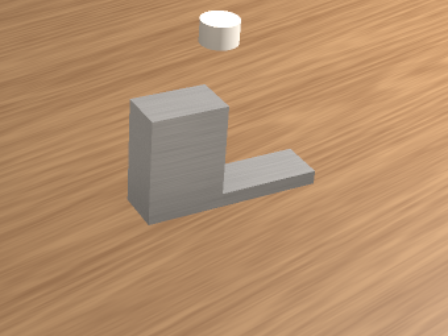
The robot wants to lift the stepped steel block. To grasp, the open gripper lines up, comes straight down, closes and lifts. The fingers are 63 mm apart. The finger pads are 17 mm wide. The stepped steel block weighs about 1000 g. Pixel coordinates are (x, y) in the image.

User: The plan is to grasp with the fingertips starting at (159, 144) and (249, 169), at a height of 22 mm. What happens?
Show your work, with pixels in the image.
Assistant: Way in: clear.
The fingers overlap it by 50 mm from their tips.
They meet a corner or a slope.
That's too steep for friction to hold.
Answer: It slips out as the fingers close.
